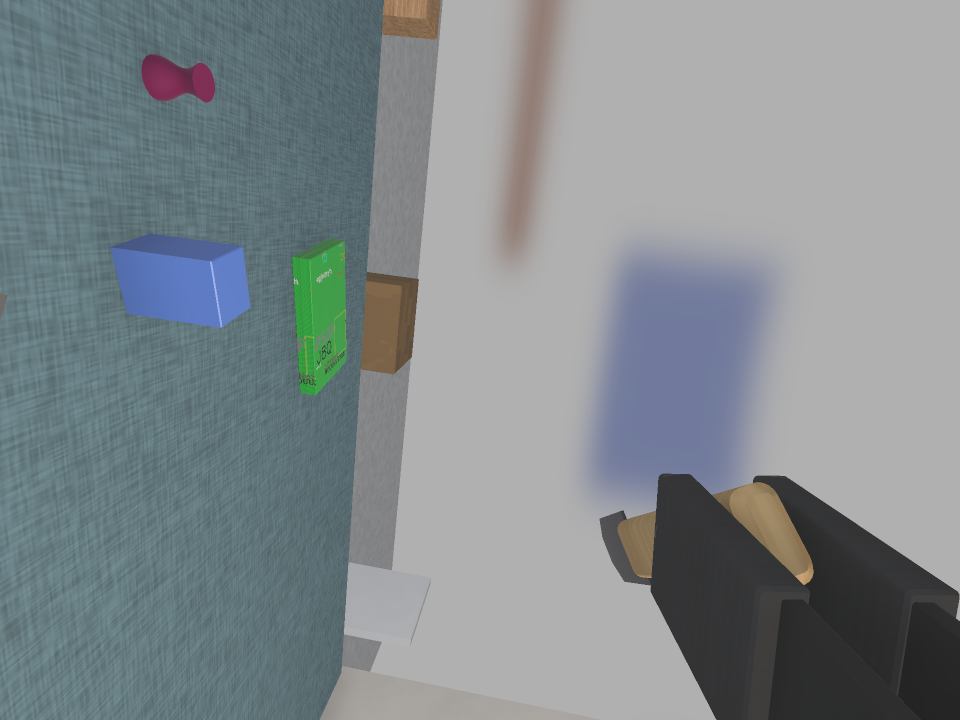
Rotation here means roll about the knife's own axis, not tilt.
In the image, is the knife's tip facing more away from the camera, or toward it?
Away
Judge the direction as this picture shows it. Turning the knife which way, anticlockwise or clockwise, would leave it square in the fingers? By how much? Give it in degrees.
Clockwise, 19 deg
